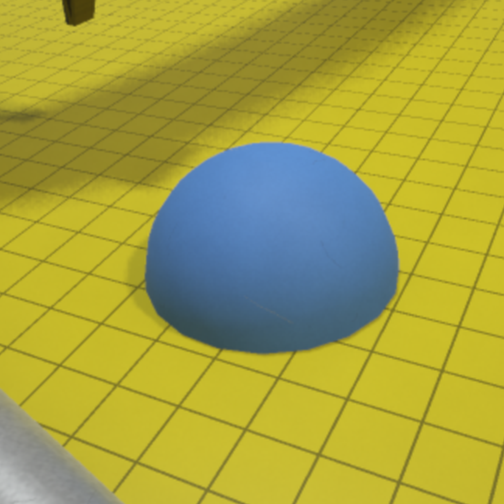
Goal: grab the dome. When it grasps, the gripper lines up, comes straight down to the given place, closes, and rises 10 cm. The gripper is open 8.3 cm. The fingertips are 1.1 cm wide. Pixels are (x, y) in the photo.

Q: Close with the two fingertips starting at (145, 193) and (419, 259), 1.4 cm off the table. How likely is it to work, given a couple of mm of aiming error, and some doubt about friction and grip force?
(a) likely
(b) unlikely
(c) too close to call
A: c
